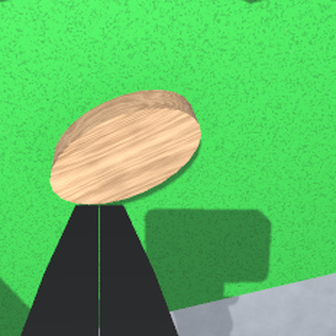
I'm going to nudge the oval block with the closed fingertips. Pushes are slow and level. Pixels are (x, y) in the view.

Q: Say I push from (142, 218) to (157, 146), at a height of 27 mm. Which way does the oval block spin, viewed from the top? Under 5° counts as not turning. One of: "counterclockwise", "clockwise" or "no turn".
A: counterclockwise
